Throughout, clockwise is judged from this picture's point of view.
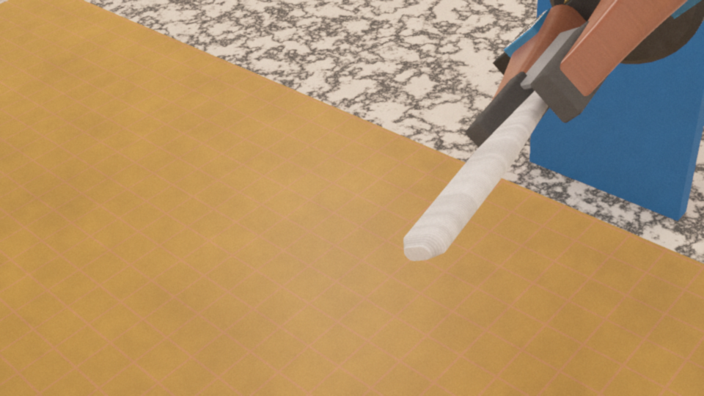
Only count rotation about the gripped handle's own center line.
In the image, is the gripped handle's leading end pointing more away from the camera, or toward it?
Toward

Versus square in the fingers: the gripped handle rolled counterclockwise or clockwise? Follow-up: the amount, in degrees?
Clockwise, 19°
